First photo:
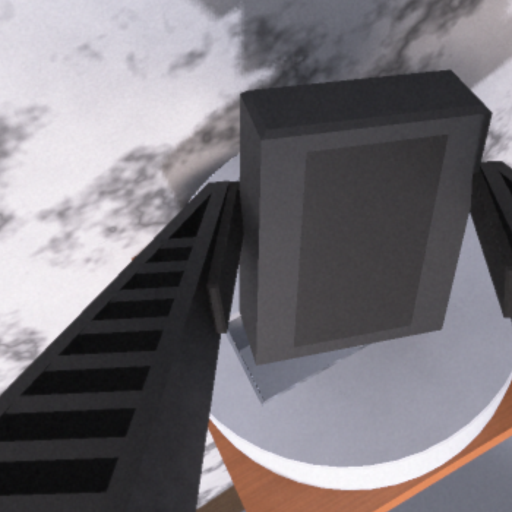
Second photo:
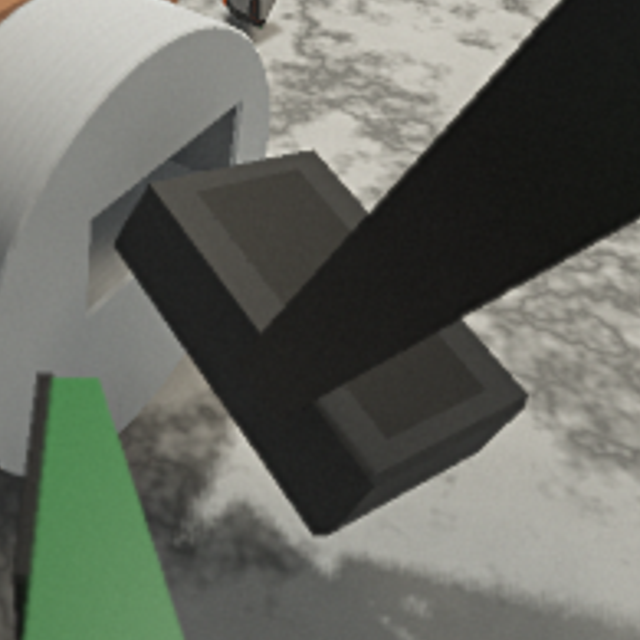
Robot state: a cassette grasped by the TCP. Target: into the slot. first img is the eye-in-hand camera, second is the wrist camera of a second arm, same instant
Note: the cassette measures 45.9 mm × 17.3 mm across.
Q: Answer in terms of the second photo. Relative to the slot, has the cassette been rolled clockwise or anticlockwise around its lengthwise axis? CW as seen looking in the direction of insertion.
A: Clockwise

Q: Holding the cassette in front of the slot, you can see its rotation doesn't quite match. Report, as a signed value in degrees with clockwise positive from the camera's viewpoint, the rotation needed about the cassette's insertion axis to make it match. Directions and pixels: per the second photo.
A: -11 degrees

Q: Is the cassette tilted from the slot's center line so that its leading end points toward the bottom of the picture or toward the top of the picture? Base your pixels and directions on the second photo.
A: Up

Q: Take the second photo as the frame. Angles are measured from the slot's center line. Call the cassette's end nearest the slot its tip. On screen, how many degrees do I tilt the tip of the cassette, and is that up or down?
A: 24°, down

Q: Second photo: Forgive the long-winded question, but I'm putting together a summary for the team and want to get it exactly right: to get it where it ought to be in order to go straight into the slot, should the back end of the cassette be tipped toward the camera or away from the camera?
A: Away

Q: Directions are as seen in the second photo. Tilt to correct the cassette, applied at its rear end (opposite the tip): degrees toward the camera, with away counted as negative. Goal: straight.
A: -3°

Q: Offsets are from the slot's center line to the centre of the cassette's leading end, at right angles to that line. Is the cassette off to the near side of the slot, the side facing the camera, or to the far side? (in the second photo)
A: near

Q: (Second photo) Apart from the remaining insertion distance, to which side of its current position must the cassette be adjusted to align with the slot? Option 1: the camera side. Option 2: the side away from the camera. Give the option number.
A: 2

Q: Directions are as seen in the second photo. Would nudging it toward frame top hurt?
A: Yes

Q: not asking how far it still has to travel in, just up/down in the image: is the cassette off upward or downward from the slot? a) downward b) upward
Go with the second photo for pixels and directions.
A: b

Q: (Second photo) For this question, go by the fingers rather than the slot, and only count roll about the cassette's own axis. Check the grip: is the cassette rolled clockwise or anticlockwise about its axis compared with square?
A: Anticlockwise

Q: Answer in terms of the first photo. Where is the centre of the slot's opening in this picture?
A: (331, 311)

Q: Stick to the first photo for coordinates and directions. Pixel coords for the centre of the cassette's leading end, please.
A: (339, 324)

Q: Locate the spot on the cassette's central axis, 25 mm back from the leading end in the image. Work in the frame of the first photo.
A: (348, 246)

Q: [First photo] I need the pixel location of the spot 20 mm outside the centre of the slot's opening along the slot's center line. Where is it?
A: (326, 280)

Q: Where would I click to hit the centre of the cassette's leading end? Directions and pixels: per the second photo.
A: (214, 191)

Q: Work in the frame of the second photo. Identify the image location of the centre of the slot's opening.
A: (169, 203)

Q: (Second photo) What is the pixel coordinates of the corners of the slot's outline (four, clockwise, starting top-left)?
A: (93, 221), (240, 103), (230, 188), (89, 313)

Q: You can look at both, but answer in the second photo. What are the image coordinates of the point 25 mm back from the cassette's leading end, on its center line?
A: (291, 290)

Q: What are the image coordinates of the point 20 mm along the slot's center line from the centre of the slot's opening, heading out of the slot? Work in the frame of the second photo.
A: (253, 245)

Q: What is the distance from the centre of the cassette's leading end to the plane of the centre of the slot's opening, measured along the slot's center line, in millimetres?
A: 9

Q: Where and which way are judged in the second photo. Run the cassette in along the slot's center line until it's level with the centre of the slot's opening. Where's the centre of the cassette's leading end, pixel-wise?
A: (175, 172)

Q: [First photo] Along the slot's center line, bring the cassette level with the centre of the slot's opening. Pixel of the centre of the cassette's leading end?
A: (341, 337)

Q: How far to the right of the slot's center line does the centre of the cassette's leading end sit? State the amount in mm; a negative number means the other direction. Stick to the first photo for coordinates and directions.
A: 1

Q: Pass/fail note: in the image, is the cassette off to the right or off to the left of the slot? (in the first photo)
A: Off to the right

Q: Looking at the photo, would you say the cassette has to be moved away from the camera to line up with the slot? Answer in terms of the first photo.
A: Yes

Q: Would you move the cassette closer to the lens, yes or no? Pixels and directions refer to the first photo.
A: No

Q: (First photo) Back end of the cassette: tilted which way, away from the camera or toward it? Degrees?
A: Away from the camera, 22°

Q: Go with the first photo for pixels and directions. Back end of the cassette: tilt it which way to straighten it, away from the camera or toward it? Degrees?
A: Toward the camera, 22°
